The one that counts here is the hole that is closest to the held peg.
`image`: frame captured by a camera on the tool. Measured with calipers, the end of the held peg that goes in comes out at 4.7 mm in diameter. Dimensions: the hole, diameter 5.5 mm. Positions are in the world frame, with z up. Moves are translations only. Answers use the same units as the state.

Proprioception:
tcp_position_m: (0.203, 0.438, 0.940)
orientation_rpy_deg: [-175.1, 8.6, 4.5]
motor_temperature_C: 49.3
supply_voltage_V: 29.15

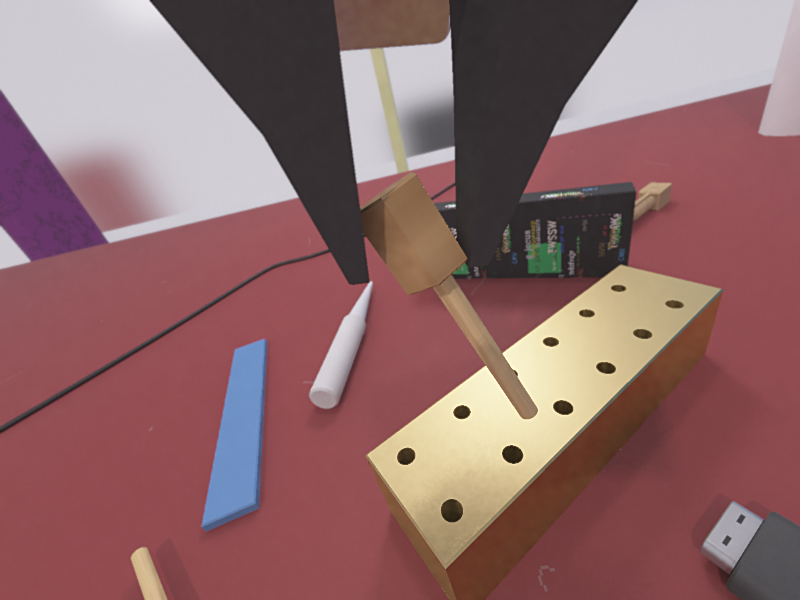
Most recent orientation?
[-175.1, 8.6, 4.5]
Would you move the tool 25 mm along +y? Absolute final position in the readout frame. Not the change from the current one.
(0.203, 0.463, 0.940)
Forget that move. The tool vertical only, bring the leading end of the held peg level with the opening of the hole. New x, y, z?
(0.203, 0.438, 0.925)
